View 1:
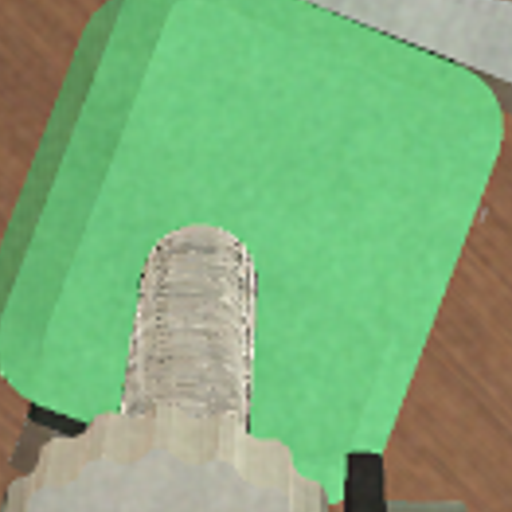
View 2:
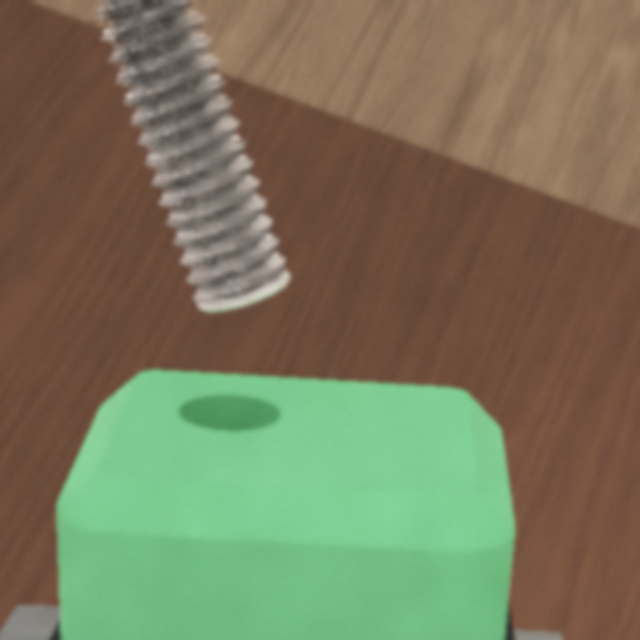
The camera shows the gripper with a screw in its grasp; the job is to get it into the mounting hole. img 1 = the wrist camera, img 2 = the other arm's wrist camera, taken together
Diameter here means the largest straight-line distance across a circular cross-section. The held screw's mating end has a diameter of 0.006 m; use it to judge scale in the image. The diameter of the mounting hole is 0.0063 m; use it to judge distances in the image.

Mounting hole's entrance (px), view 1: (196, 292)
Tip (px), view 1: (200, 276)
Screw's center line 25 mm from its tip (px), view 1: (179, 465)
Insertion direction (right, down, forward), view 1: [-0.21, -0.07, 0.97]
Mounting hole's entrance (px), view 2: (230, 412)
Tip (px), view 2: (245, 294)
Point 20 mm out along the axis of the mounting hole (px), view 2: (235, 77)
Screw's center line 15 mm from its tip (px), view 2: (158, 43)
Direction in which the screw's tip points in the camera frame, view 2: [0.27, 0.87, 0.41]
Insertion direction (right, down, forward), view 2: [-0.07, 0.89, 0.44]
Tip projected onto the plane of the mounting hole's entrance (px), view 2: (243, 407)
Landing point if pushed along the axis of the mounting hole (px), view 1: (184, 273)
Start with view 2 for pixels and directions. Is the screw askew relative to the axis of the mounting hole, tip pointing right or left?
Right
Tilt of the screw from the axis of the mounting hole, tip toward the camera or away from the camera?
Toward
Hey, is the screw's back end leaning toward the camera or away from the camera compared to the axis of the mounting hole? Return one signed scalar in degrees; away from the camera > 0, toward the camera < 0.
+3
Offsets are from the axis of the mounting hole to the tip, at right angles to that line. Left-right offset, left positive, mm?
-1 mm
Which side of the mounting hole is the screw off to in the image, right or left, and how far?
Right, 1 mm
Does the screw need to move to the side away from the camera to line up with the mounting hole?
No
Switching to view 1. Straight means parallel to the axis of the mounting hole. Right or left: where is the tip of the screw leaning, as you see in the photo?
right
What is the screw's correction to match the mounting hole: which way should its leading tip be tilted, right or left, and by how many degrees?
Left, 9 degrees
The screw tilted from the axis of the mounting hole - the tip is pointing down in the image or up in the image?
Up
